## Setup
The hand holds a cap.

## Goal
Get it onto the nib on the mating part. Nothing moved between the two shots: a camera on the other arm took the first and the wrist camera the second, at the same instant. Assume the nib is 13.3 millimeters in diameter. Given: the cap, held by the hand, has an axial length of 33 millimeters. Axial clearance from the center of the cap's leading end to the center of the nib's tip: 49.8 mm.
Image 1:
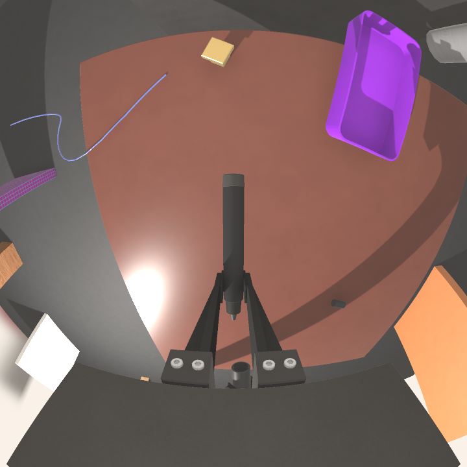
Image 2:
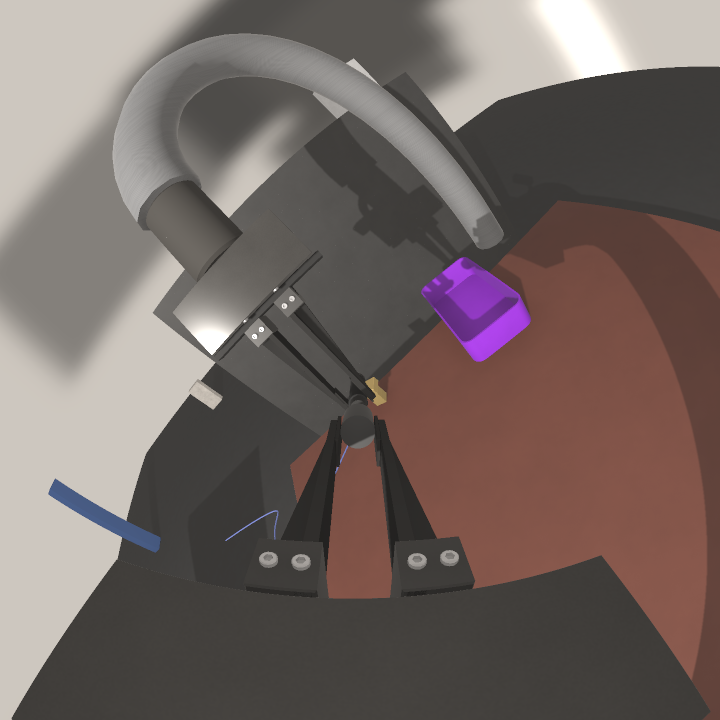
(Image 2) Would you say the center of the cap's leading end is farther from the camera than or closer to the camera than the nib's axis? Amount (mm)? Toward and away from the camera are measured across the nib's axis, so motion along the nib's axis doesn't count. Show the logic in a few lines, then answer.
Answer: Image 2: leading end at (358, 417), nib at (358, 410)
Image 1: leading end at (240, 366), nib at (233, 319)
Let g be the gap along the axis, d the offset away from image 2's camera, and s the offset to the right in image 2
s ≈ -0.1 mm
In image 2 it looks 4.5 mm out along the axis: 0.28 g + 0.96 d = 4.5
In image 1 it looks 46.8 mm out along the axis: 0.86 g - 0.37 d - 0.34 s = 46.8
Solving: g = 50.1 mm, d = -9.9 mm
=> 9.9 mm closer
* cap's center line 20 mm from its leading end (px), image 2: (357, 425)
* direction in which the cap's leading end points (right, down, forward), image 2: [0.00, -0.05, 1.00]
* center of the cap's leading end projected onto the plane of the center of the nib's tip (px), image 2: (358, 397)
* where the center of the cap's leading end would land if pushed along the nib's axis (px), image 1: (241, 323)
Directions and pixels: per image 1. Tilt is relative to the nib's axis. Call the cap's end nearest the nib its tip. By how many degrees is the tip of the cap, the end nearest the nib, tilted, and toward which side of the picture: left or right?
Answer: 3° to the left
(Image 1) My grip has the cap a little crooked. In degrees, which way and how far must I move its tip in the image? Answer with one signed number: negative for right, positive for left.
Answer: -3°
